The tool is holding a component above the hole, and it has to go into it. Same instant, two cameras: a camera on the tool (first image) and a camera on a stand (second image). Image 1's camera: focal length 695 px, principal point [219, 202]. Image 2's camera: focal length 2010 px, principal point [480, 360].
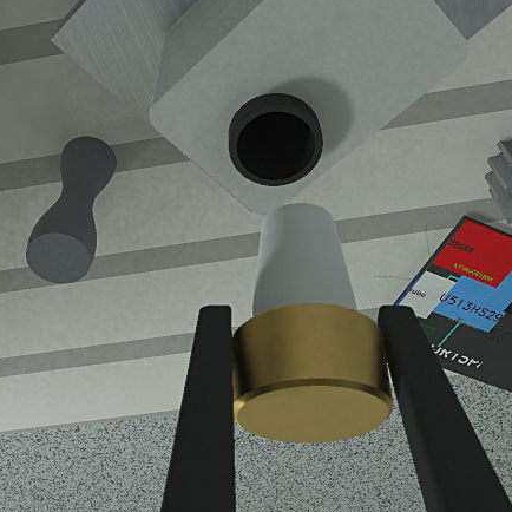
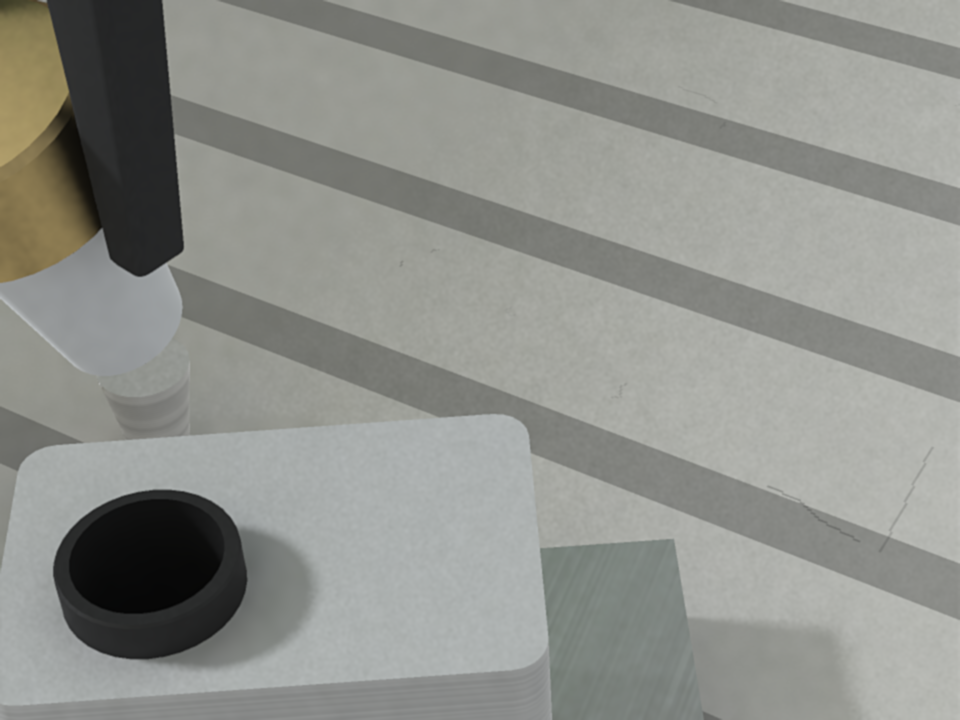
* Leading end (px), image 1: [297, 225]
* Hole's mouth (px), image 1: [275, 147]
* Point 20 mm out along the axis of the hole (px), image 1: [281, 183]
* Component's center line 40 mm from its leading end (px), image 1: [309, 388]
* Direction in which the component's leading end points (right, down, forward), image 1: [0.01, -0.78, 0.62]
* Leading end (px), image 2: [121, 321]
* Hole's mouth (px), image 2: [146, 554]
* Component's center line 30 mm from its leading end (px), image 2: [19, 179]
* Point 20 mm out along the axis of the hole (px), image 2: [123, 456]
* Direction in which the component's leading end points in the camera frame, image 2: [0.26, 0.55, 0.79]
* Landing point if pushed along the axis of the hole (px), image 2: [173, 548]
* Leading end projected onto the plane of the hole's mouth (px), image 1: [283, 136]
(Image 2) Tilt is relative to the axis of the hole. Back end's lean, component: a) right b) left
b
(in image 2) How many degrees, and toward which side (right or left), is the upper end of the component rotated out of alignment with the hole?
15.6° to the left
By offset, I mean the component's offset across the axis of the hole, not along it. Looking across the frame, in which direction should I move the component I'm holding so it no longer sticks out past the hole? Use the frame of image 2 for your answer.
To the left.
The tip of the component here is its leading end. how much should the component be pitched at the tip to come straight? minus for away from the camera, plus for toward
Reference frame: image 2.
+9.3°
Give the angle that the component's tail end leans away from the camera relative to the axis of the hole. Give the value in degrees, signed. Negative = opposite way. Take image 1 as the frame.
17.7
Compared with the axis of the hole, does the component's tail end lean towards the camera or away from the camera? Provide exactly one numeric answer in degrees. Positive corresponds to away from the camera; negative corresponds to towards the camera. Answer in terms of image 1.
17.7
